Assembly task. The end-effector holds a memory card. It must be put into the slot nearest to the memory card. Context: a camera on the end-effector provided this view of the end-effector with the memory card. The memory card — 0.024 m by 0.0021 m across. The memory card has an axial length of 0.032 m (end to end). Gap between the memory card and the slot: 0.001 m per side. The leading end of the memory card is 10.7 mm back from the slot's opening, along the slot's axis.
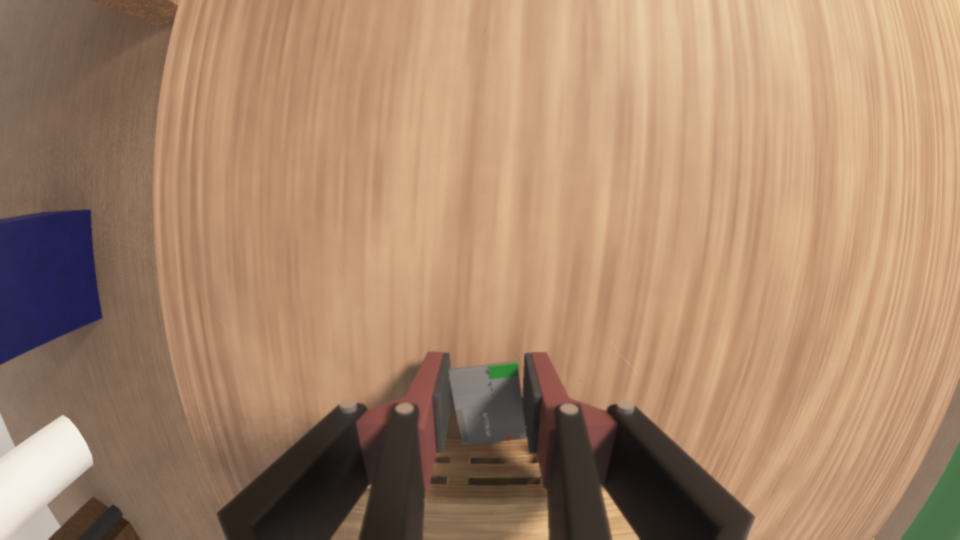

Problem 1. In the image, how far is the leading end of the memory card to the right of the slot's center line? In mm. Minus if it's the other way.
-3.8
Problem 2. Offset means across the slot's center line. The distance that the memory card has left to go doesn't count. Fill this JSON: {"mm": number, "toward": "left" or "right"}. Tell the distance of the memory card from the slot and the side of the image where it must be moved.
{"mm": 3.8, "toward": "right"}
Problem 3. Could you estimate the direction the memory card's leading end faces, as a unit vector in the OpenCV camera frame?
[0.14, 0.98, 0.16]
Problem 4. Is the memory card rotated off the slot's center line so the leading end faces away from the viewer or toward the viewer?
Toward
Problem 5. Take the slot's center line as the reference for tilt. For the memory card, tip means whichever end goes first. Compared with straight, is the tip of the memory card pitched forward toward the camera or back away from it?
The tip is pitched forward toward the camera.
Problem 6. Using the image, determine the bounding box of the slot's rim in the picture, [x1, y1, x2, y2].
[470, 455, 537, 462]
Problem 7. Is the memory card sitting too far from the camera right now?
No
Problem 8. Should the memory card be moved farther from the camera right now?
Yes
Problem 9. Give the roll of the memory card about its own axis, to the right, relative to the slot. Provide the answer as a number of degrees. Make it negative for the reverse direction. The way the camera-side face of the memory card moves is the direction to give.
0.0
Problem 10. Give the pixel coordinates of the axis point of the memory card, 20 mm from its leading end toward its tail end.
(487, 396)
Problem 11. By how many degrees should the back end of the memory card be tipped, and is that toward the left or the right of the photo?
7.9°, toward the right.
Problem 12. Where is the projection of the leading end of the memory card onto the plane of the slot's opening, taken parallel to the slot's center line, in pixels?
(493, 461)
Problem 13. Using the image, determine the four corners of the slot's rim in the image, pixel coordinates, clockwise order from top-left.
(470, 456), (536, 455), (537, 462), (470, 462)
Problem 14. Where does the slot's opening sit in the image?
(503, 459)
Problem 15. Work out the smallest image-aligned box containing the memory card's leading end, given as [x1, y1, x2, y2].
[462, 435, 526, 445]
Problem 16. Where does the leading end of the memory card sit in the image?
(494, 441)
